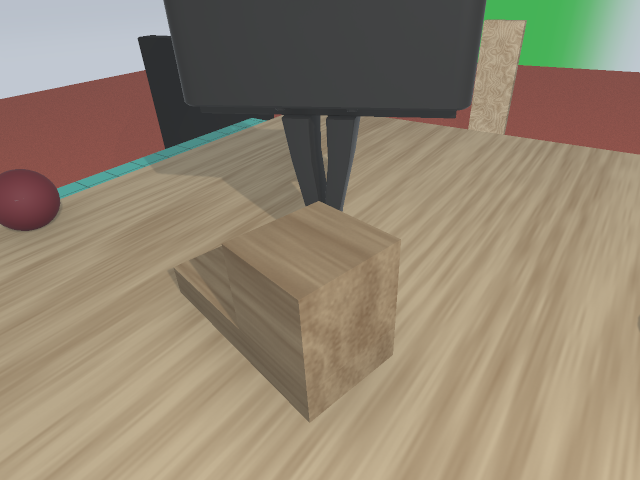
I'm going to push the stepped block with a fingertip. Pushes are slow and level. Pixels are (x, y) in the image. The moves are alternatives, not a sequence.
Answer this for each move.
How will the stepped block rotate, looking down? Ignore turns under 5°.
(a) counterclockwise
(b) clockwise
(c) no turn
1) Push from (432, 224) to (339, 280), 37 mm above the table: b
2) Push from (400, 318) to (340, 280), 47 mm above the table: c
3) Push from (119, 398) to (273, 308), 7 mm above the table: b
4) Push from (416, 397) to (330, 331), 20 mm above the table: c
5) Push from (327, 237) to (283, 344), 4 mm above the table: a
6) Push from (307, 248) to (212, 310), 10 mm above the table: a
